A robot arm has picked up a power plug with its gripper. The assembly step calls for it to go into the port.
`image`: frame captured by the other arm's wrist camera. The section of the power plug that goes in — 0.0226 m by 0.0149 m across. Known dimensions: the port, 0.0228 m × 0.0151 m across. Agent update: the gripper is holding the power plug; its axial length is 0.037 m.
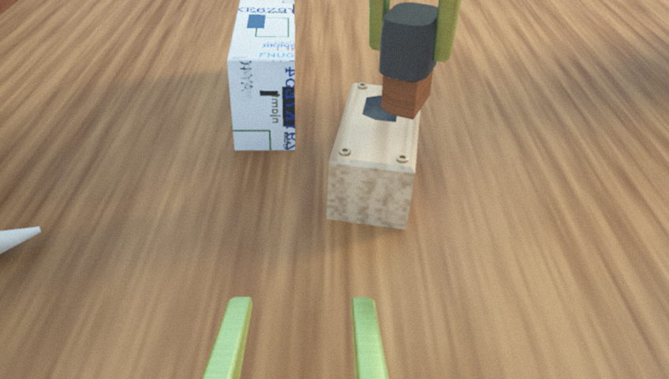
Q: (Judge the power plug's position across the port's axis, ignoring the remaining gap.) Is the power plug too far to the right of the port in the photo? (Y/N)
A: Y

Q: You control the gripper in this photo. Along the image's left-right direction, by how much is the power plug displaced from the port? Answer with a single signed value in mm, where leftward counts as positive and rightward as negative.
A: -9.8 mm

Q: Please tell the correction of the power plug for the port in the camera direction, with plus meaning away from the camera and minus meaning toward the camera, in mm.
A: +16.2 mm

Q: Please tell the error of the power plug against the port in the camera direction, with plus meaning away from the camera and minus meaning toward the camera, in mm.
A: -16.2 mm

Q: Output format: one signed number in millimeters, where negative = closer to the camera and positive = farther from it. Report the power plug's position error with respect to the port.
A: -16.2

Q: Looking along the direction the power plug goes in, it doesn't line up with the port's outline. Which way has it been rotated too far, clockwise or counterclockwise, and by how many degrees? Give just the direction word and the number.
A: clockwise 15

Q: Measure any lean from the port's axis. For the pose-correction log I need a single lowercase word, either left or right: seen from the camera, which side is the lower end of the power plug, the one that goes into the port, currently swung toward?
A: right
